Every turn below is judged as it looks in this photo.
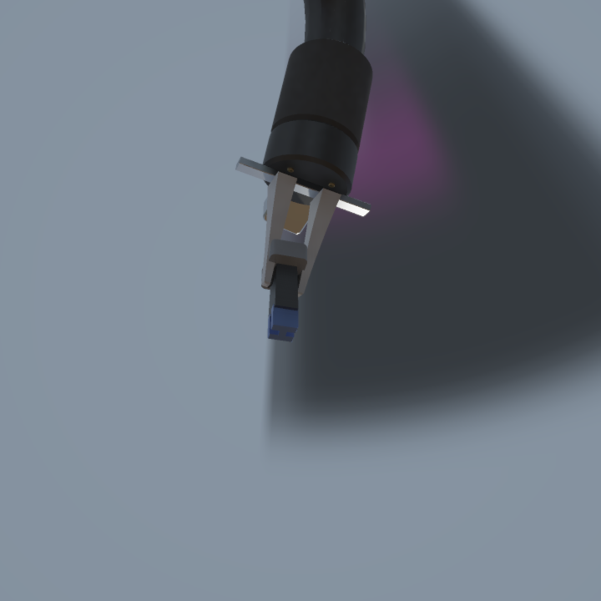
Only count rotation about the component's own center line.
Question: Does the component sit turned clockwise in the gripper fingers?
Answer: no
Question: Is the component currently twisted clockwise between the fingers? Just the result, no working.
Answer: no
